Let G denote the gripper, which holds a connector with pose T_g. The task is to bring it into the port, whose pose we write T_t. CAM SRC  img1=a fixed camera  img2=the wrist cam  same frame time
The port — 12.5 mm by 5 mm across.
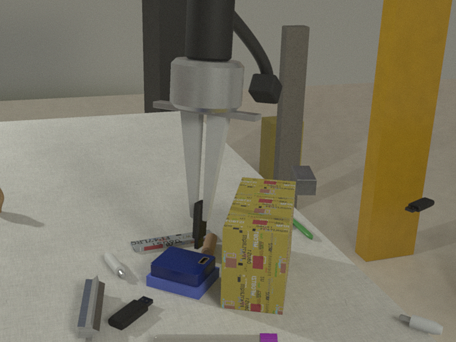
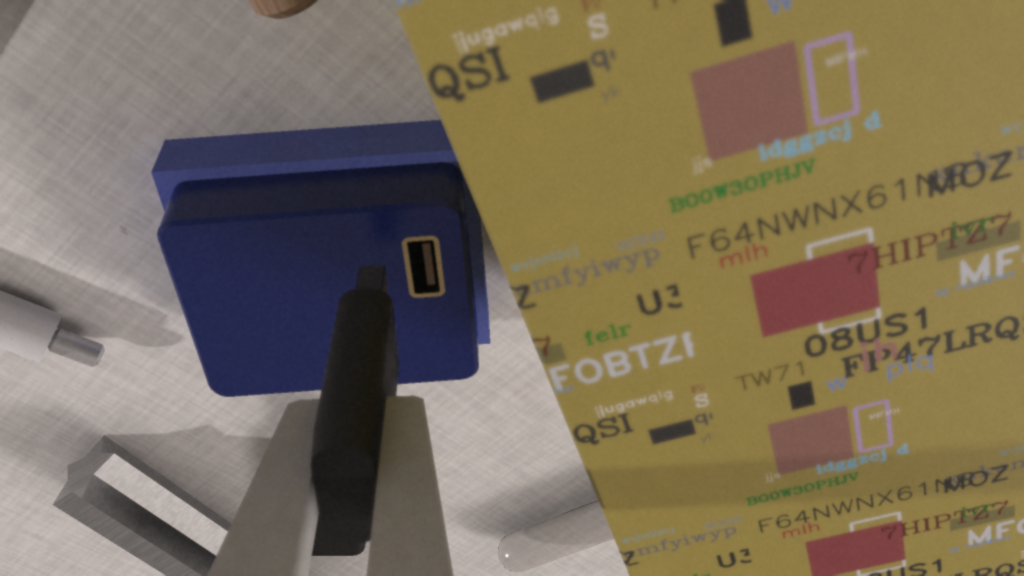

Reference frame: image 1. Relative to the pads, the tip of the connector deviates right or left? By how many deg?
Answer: 0°
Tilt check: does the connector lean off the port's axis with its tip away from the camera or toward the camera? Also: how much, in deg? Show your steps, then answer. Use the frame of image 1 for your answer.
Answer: If it were straight, the connector would be seen about 62° from end-on
It's seen about 68° from end-on
Its tail end leans 68 - 62 = 6° away from the camera, so its tip points toward the camera
Answer: toward, 6°
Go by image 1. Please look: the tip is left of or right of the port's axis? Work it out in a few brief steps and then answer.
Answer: Tip at x=198, y=247, port at x=203, y=260
Gap along the axis ≈ 11.5 mm
Pushed straight in, it lands at x=198, y=257
Its miss has a component of 5.3 px left
Scale that way ≈ 0.97 px/mm
Offset = 5.3 / 0.97 = 5.5 mm
Answer: left
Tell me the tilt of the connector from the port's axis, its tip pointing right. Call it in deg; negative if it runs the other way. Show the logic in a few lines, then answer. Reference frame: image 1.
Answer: Tip at x=198, y=247
30 mm back along its center line: x=200, y=219
If it were straight, that would be at x=198, y=221
The difference has a component of 1.1 px right
At about 0.98 px/mm, that's 1.1 / 0.98 = 1.1 mm
Its tail end leans asin(1.1 / 30) = 2° that way, so its tip points left
Answer: -2
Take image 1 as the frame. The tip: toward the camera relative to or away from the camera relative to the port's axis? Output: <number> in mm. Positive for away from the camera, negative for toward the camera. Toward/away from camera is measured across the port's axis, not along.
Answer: +6.8
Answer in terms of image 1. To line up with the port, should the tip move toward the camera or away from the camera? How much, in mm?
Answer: toward, 6.8 mm
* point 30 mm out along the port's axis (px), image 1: x=204, y=234
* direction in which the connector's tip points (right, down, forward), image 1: [-0.06, 0.97, 0.25]
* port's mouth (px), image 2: x=423, y=267
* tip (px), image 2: x=375, y=294
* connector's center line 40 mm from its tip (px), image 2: x=353, y=451
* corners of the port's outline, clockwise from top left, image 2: x=406, y=241, x=433, y=239, x=440, y=292, x=414, y=294
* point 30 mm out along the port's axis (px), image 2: x=420, y=381
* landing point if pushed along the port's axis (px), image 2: x=378, y=254
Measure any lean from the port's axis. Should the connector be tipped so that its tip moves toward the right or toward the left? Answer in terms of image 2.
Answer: Its tip should move toward the left.
